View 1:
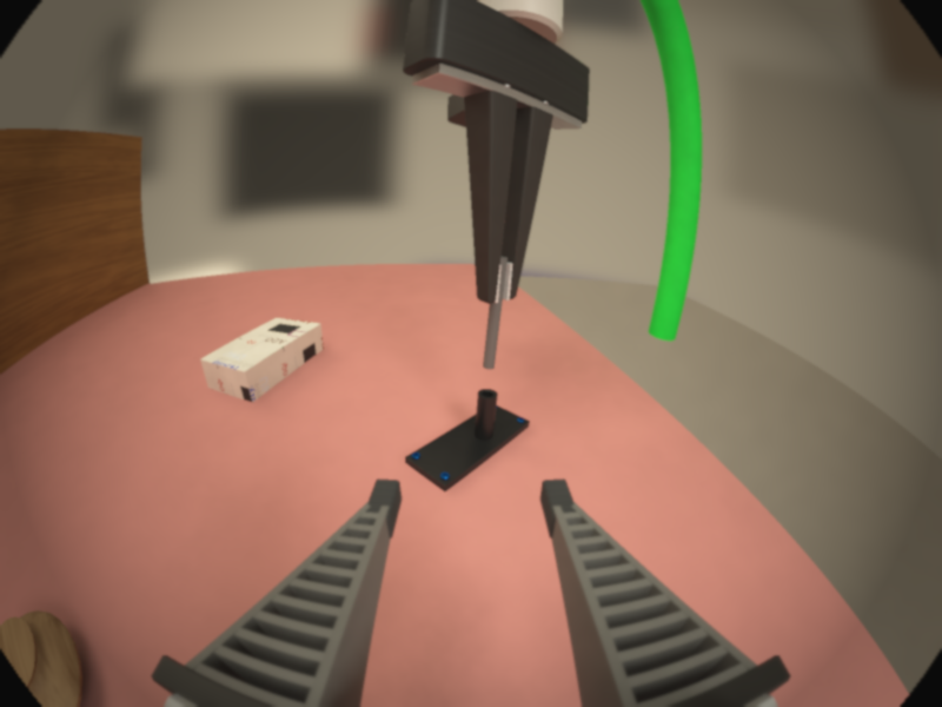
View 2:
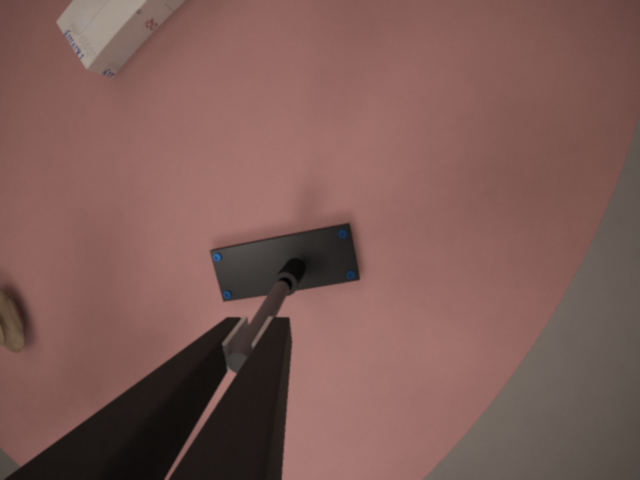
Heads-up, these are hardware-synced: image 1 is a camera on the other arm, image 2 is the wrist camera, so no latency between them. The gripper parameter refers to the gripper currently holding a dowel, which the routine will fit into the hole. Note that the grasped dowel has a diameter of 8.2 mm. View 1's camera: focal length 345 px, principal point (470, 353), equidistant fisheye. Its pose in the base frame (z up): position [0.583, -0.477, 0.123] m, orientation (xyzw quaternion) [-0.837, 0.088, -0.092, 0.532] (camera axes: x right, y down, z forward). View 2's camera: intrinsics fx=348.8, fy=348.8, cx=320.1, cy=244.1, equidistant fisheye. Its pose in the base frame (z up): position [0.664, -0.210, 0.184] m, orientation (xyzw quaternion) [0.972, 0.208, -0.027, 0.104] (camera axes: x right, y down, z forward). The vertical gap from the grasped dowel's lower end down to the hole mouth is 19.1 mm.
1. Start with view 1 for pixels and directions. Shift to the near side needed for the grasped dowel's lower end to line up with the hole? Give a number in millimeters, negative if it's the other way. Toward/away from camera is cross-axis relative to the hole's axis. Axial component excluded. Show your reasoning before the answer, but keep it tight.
View 1: tip at (488, 366), hole at (487, 393)
View 2: tip at (281, 288), hole at (284, 284)
Let g be the gap along the axis, d the offset away from view 1's camera, and s the offset to the right in view 1
s ≈ -1.2 mm
In view 1 it looks 18.5 mm out along the axis: 0.86 g + 0.52 d = 18.5
In view 2 it looks 2.9 mm out along the axis: 0.36 g - 0.92 d + 0.17 s = 2.9
Solving: g = 19.0 mm, d = 4.1 mm
Final answer: 4.1
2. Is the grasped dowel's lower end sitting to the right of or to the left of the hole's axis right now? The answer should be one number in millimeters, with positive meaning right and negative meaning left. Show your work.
Tip at (488, 366), hole at (487, 393)
Gap along the axis ≈ 19.1 mm
Pushed straight in, it lands at (486, 390)
Its miss has a component of 1.8 px left
Scale that way ≈ 1.41 px/mm
Offset = 1.8 / 1.41 = 1.3 mm
Final answer: -1.3
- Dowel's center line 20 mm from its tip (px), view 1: (491, 339)
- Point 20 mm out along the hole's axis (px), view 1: (490, 368)
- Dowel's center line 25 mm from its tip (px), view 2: (271, 306)
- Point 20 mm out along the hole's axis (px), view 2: (277, 296)
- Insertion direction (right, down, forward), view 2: [0.10, -0.19, 0.98]
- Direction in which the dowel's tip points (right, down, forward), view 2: [0.08, -0.20, 0.98]
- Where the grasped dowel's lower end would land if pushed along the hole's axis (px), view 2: (288, 278)
